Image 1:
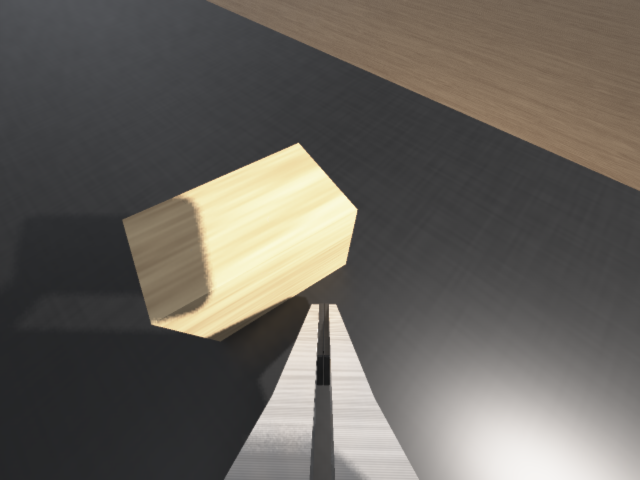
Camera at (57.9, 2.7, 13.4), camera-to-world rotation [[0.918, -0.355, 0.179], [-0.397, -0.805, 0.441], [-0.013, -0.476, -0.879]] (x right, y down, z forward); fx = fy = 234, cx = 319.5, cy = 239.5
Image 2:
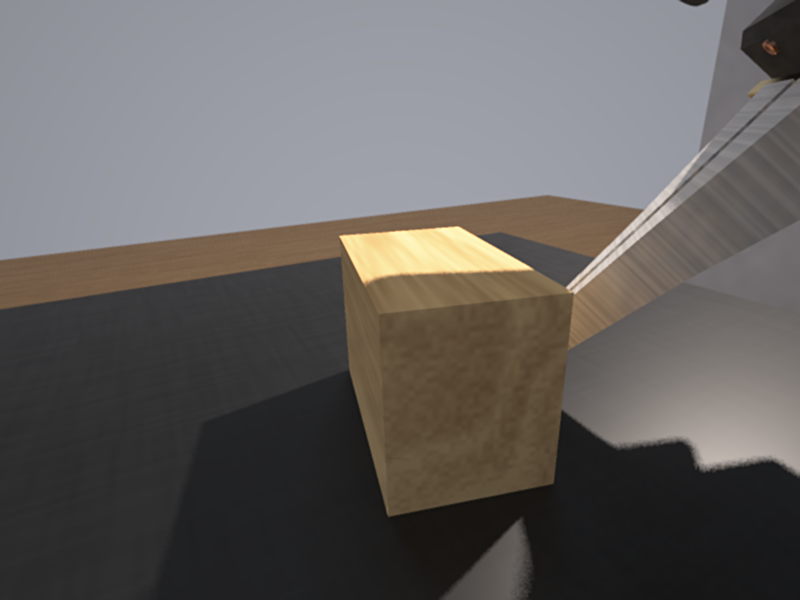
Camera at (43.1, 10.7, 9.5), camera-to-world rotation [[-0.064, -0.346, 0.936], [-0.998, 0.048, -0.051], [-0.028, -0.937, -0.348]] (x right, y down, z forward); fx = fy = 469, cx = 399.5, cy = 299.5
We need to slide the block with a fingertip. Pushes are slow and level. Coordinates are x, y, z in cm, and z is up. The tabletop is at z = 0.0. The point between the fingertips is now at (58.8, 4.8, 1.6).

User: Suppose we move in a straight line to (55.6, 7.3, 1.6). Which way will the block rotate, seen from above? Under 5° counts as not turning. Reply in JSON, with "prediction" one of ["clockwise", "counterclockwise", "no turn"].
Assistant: {"prediction": "clockwise"}

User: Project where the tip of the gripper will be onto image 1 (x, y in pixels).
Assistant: (246, 294)

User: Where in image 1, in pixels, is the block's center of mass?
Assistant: (257, 246)

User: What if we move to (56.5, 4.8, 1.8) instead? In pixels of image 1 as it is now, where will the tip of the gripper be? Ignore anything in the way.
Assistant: (278, 334)
